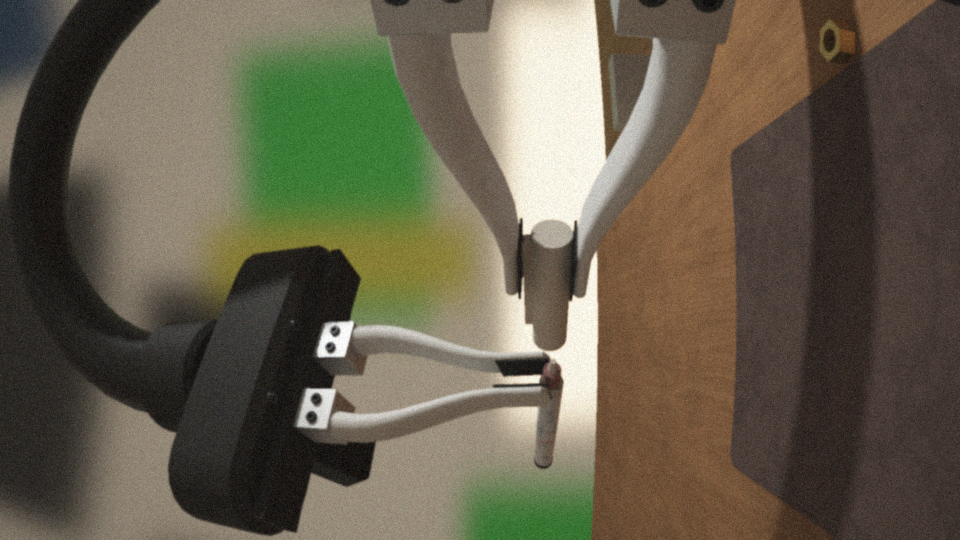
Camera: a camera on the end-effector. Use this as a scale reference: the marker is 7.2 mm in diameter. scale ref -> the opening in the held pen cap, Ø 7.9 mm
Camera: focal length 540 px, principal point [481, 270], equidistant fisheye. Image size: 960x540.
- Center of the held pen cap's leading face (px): [549, 337]
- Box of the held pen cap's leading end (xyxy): [532, 324, 566, 351]
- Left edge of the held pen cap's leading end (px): [532, 336]
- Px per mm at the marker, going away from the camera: 2.6
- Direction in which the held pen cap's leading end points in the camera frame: [0.08, 0.68, 0.73]

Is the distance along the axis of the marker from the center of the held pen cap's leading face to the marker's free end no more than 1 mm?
No
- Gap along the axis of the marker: 18.3 mm
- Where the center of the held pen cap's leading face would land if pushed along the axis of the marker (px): [547, 364]
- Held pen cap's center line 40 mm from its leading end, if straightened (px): [554, 257]

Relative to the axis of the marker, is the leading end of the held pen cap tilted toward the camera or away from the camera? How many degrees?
Toward, 6°

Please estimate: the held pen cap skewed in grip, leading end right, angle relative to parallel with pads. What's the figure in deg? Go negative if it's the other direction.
+1

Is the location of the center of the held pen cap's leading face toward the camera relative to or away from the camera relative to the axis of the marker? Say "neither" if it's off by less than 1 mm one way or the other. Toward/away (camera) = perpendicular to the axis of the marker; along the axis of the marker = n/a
Toward

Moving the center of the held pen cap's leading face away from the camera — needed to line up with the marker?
Yes

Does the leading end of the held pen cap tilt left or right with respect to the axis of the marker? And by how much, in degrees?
Right, 1°

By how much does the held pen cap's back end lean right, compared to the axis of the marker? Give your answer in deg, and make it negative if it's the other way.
-1
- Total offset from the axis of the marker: 2.5 mm
